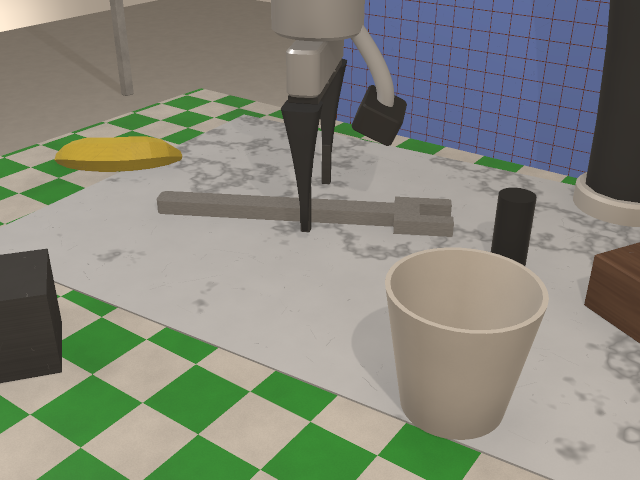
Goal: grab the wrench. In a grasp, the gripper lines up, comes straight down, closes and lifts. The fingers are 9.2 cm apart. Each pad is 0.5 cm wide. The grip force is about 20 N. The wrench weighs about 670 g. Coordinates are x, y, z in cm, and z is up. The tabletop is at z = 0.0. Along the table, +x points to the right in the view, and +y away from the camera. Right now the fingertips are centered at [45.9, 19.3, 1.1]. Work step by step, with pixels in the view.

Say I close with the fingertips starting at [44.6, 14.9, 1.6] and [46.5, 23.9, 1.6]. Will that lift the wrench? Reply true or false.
Open fingertips: [301, 222] and [322, 178]
Their height above the table: 1.6 cm
Way in: clear.
Between the pads: nothing. They close 0.3 cm short of it.
Answer: false
